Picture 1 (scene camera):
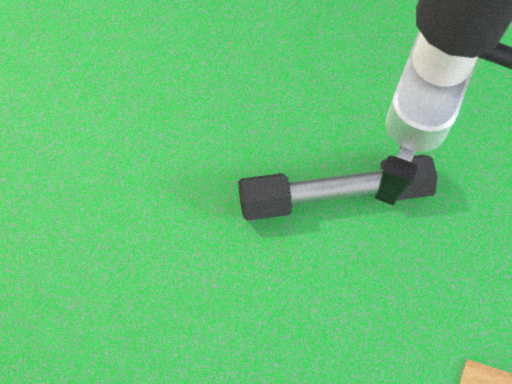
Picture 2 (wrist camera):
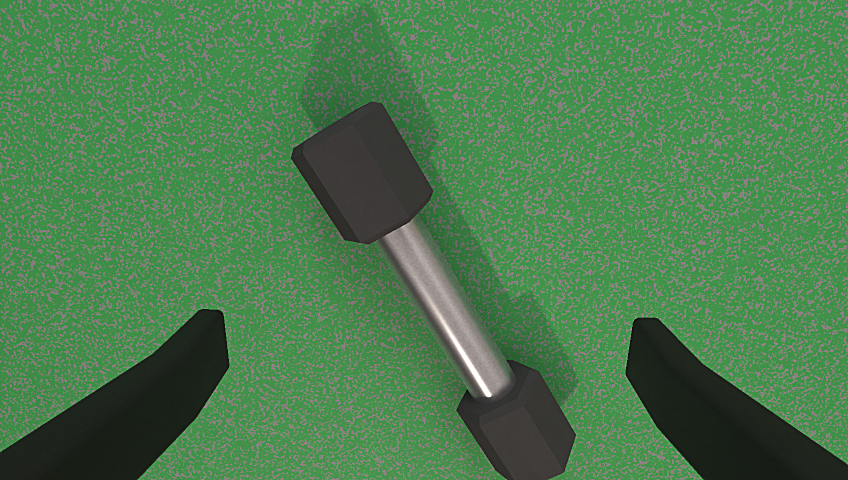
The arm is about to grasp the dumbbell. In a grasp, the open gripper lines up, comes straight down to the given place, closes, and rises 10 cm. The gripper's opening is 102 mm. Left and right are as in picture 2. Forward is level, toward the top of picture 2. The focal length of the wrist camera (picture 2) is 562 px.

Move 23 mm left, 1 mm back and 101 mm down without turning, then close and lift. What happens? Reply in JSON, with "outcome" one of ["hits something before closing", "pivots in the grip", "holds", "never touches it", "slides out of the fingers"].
{"outcome": "slides out of the fingers"}
